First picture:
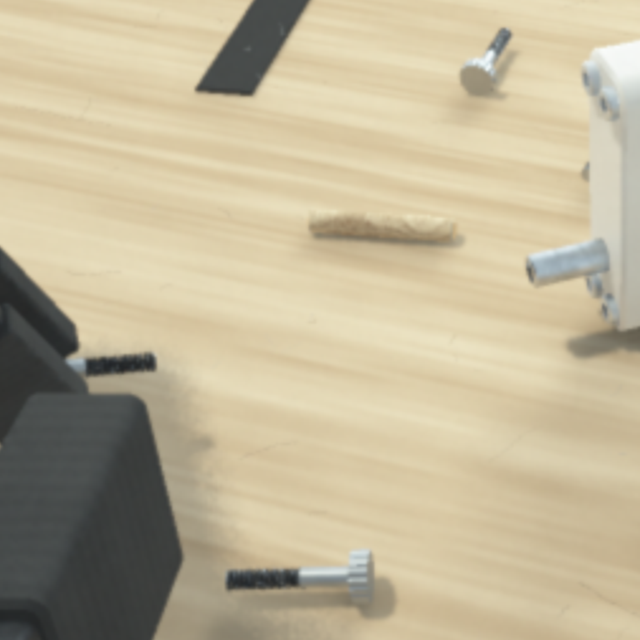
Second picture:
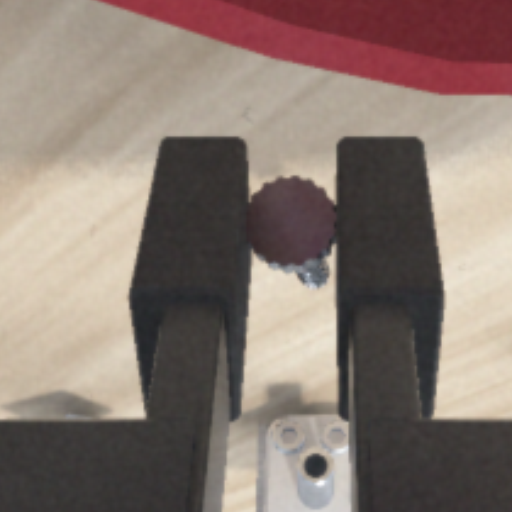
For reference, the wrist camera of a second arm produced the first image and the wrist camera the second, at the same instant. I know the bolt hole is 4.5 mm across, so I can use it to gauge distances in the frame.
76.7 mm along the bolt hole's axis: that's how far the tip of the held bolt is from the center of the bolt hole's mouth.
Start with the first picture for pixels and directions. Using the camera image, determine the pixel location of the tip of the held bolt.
[154, 361]
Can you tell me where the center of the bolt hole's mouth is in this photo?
[529, 272]
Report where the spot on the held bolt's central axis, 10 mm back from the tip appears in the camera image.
[101, 366]
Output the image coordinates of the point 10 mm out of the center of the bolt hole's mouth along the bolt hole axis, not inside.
[483, 283]
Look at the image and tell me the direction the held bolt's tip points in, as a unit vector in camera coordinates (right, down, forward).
[0.85, -0.12, 0.51]
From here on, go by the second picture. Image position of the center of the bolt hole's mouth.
[315, 465]
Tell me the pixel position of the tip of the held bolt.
[314, 273]
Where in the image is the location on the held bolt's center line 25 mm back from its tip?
[290, 222]
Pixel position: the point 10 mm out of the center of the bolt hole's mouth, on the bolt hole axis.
[315, 448]
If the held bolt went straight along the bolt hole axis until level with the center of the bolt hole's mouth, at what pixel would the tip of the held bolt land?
[315, 464]
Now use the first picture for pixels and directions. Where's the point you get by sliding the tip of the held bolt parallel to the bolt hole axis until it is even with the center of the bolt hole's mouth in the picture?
[529, 273]
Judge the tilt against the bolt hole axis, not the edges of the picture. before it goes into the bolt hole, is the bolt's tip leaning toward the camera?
no
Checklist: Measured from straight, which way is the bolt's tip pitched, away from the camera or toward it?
The tip is pitched 14° away from the camera.
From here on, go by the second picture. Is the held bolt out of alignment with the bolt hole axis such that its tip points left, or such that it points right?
right
